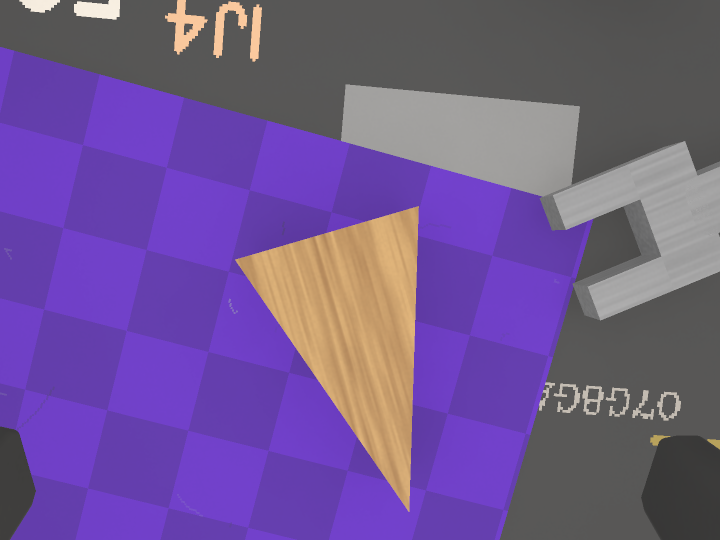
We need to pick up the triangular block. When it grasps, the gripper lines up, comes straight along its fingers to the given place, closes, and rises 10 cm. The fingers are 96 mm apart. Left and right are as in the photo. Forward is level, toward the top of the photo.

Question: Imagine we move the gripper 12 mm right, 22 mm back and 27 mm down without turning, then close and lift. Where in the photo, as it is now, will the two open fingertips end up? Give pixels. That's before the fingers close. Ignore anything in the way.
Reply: (170, 508) and (629, 513)

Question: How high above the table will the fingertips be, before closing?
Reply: 29 mm

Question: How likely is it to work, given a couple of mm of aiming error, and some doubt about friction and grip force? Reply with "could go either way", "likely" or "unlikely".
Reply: unlikely
